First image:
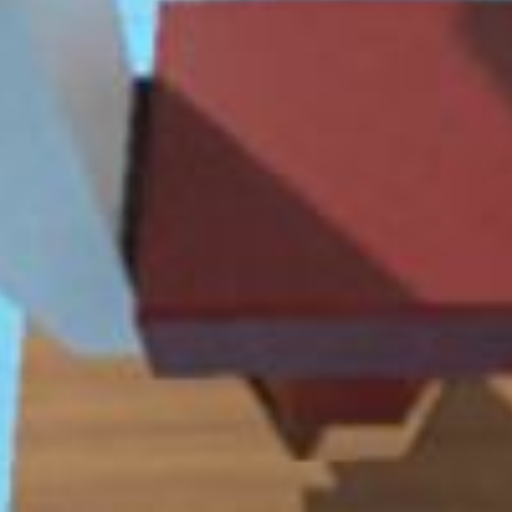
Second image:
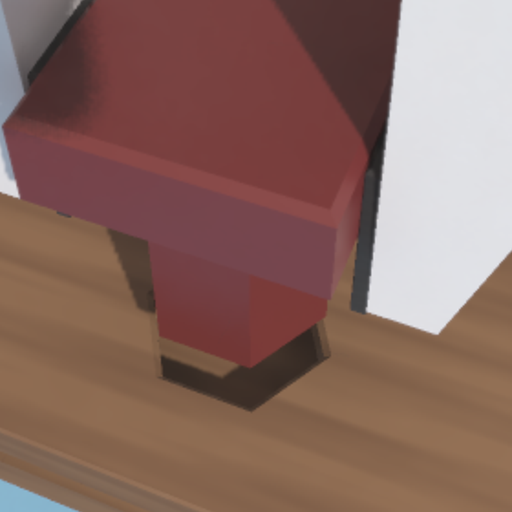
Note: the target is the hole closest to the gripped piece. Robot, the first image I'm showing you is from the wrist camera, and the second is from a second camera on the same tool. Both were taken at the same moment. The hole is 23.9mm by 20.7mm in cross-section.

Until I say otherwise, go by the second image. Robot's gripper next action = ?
It's lined up and straight, so push it straight in.
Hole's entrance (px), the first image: (348, 373)
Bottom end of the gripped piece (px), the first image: (347, 341)
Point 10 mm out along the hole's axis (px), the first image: (348, 337)
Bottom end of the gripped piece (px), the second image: (236, 286)
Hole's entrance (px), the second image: (236, 323)
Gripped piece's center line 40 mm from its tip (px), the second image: (230, 52)
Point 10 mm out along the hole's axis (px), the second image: (235, 279)
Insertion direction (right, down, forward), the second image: [0.04, 0.65, 0.76]
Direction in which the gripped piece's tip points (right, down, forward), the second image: [0.04, 0.65, 0.76]
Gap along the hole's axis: 8.7 mm
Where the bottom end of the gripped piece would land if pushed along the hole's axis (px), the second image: (237, 324)
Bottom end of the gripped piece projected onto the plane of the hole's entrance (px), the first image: (347, 373)
